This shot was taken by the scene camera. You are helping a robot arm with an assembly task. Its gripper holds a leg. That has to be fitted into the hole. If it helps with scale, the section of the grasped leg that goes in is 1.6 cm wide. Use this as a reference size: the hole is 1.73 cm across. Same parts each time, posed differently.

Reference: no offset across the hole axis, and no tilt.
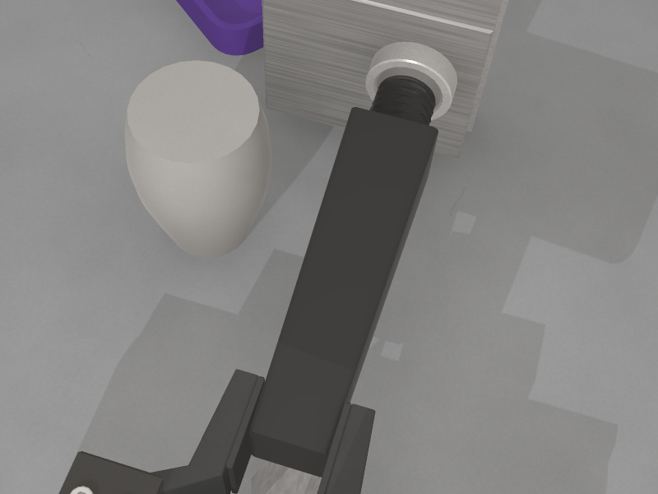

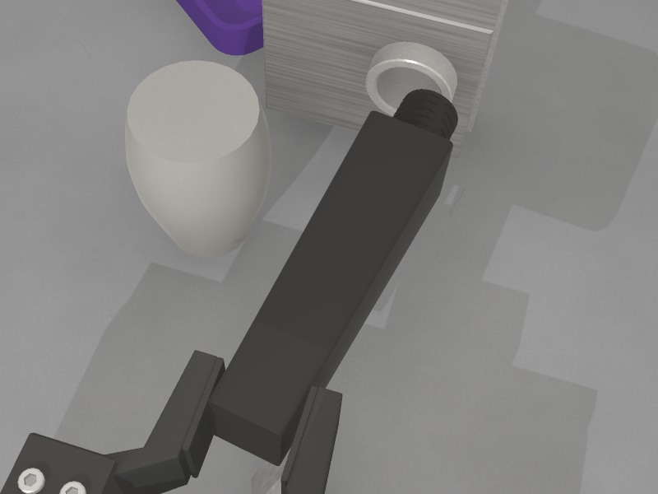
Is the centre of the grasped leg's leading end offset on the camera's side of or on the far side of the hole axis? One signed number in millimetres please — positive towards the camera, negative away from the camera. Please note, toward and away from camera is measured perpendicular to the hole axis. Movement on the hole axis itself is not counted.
-1.0
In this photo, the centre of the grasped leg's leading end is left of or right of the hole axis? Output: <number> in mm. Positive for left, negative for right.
-7.1
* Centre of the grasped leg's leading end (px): x=430, y=111
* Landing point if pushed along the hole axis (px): x=433, y=103

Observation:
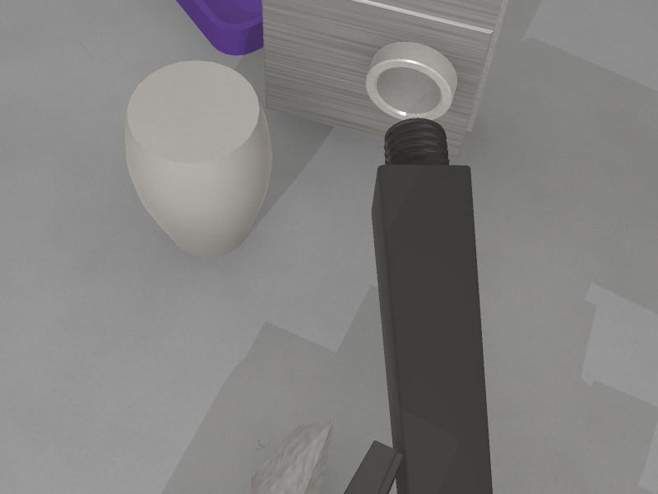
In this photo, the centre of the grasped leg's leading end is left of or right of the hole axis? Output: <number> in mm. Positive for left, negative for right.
-5.1
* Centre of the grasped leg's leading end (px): x=414, y=136
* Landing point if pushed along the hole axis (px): x=426, y=97

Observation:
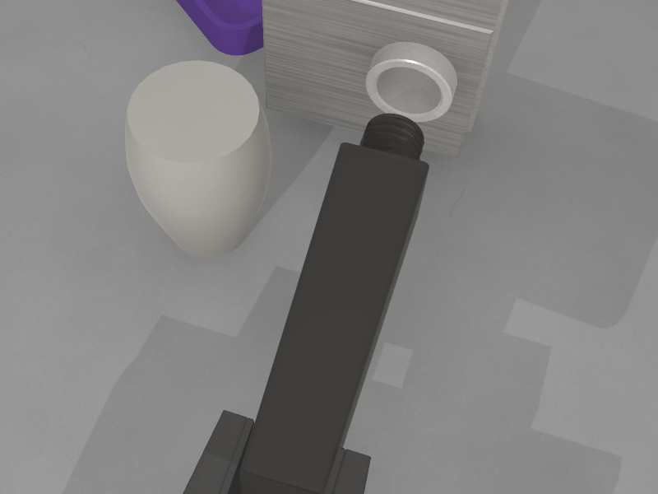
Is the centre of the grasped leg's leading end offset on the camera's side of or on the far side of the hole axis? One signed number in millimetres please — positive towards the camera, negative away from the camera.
-3.3
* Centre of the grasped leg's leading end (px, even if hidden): x=395, y=134
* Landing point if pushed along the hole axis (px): x=406, y=101

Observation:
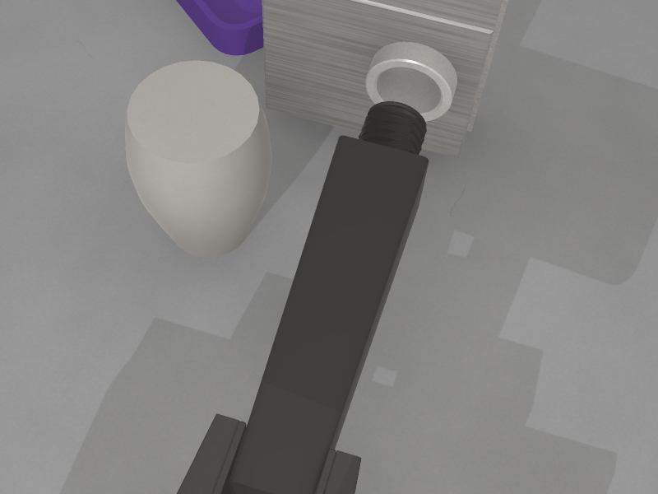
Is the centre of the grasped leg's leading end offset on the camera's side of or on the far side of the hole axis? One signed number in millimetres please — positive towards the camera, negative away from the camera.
2.1
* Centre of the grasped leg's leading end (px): x=397, y=121
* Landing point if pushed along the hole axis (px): x=408, y=87
